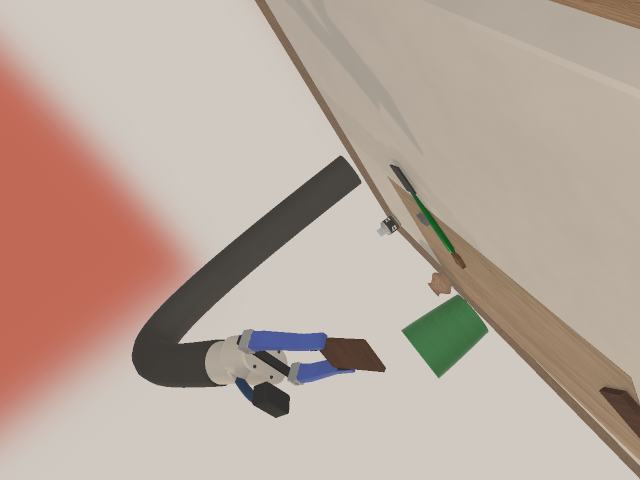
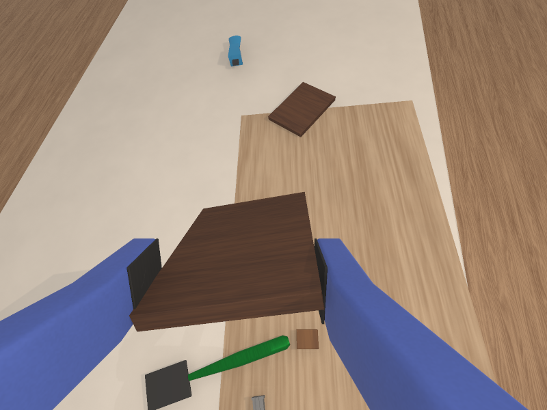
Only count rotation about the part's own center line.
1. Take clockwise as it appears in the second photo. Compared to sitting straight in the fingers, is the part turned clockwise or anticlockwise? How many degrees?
anticlockwise, 11°

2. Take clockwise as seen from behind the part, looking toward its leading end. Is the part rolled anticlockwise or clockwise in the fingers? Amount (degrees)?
anticlockwise, 11°

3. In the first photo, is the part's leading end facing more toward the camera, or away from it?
toward

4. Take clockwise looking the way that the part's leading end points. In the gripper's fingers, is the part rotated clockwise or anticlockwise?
anticlockwise
